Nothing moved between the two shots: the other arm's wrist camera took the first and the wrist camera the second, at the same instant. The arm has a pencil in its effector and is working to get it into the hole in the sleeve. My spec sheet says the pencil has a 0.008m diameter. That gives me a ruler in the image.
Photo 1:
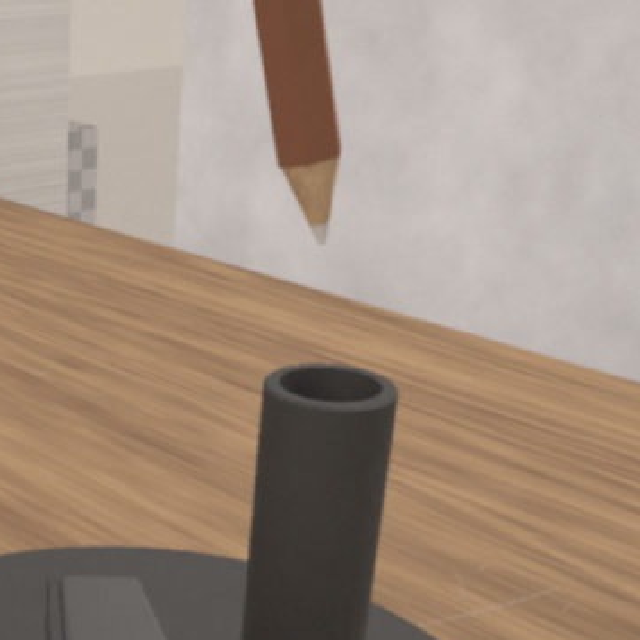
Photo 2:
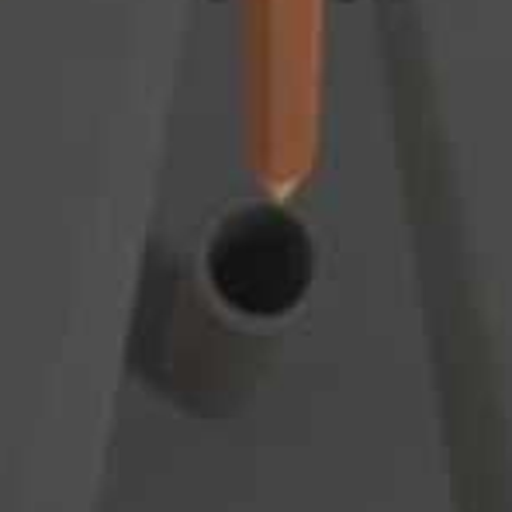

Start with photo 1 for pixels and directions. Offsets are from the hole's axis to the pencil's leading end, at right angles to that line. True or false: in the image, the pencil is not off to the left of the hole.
False
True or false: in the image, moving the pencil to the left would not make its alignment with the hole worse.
False
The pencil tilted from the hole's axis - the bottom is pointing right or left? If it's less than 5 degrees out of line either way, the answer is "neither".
Right
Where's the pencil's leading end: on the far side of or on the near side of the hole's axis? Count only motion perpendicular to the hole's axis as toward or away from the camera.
Far side
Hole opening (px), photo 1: (330, 384)
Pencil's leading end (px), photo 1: (322, 243)
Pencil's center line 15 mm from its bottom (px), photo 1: (303, 116)
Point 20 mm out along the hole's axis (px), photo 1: (348, 222)
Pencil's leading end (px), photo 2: (279, 197)
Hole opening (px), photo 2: (261, 259)
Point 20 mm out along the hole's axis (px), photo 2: (280, 218)
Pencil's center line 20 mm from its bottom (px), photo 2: (280, 105)
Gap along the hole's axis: 17.0 mm
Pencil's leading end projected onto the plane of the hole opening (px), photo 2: (263, 233)
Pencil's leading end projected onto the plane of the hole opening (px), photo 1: (308, 379)
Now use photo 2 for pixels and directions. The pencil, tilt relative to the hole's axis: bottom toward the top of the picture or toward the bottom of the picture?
Down
